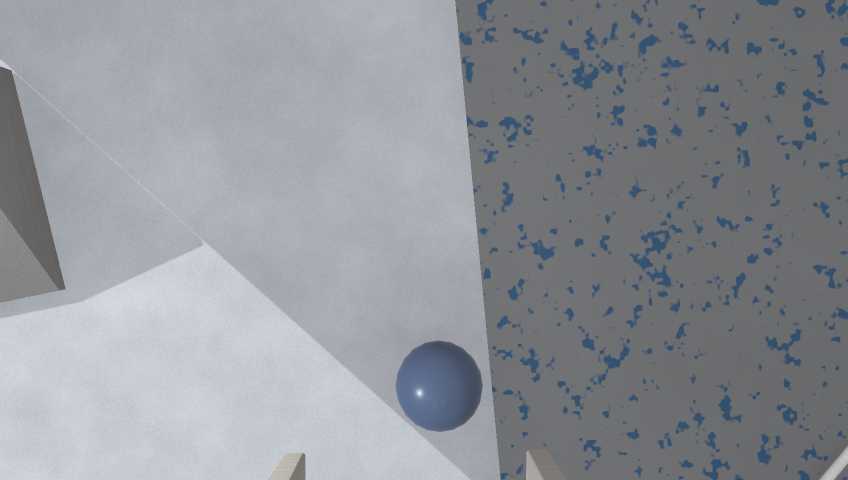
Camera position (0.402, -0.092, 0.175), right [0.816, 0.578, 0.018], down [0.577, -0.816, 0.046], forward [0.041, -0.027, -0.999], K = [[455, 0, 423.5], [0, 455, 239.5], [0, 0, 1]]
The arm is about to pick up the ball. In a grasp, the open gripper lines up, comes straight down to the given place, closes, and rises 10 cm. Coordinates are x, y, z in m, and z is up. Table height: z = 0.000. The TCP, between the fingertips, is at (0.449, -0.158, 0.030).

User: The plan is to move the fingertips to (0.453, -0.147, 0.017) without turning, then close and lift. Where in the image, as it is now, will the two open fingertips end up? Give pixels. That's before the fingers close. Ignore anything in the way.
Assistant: (341, 431) and (545, 429)

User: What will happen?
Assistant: It slips out as the fingers close.

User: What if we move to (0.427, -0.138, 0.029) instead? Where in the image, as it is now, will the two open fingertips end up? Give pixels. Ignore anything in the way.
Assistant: (284, 381) and (506, 379)
